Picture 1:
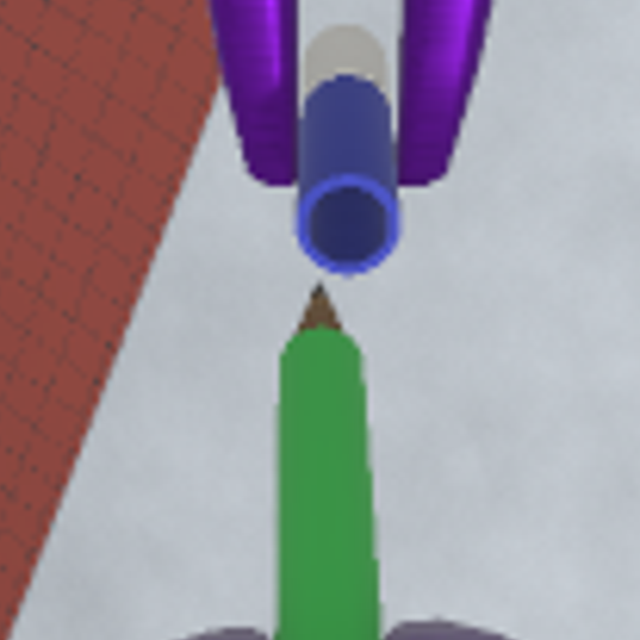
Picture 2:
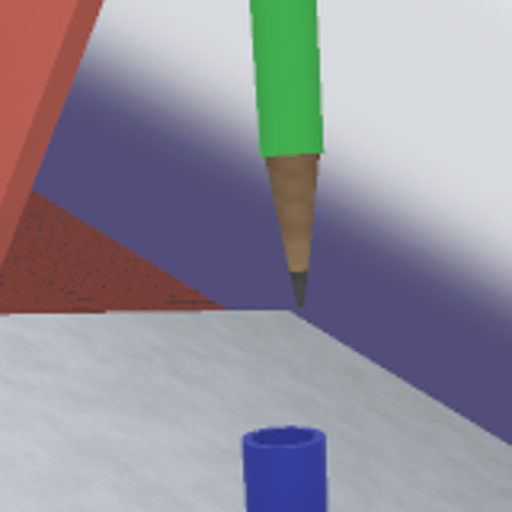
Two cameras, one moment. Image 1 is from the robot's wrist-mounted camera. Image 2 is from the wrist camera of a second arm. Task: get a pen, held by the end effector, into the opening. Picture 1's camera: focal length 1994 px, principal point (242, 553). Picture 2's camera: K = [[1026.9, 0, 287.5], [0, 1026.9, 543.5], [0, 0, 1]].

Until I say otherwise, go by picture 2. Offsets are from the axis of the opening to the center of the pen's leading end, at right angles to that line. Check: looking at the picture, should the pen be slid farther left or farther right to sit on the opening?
Farther left
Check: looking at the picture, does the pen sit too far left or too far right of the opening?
Too far right
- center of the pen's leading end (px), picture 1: (318, 287)
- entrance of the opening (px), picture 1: (348, 225)
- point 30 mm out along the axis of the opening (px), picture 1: (350, 319)
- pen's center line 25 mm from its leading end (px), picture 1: (321, 381)
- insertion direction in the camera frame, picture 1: [0.04, -0.50, 0.87]
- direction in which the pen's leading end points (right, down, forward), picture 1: [0.02, -0.52, 0.86]
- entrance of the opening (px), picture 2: (283, 436)
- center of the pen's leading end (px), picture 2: (300, 307)
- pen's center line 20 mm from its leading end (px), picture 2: (292, 166)
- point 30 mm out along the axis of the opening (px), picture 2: (273, 238)
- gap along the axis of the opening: 20 mm
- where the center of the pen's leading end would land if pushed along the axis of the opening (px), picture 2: (306, 435)
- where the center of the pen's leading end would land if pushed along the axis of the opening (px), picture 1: (319, 227)
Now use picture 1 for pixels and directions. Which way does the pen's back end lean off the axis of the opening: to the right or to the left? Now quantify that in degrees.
1° right
